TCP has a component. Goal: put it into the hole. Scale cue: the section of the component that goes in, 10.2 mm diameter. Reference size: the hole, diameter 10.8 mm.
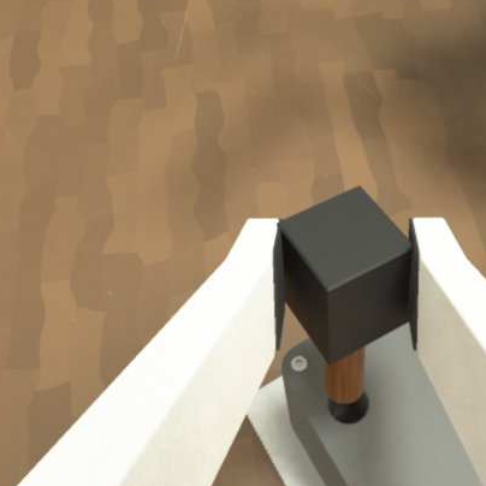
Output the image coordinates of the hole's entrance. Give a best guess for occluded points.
[348, 403]
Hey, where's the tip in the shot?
[344, 388]
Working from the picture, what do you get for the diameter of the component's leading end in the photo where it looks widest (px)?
30 px
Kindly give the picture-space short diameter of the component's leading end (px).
27 px
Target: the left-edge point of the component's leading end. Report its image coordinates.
[329, 388]
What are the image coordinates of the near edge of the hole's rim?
[348, 423]
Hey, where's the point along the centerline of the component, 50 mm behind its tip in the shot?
[344, 265]
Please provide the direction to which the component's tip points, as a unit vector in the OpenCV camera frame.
[0.00, 0.75, 0.66]
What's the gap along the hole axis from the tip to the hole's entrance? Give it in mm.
9.9 mm
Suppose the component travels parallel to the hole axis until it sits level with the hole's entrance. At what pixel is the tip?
[344, 401]
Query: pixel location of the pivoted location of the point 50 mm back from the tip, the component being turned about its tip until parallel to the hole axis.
[343, 297]
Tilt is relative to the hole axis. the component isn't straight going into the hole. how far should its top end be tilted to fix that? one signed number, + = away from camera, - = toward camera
-9.3°
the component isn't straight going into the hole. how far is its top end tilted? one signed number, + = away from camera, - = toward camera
+9.3°
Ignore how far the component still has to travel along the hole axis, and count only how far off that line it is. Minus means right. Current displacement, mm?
1.0 mm
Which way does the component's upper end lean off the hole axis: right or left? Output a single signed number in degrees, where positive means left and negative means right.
-0.4
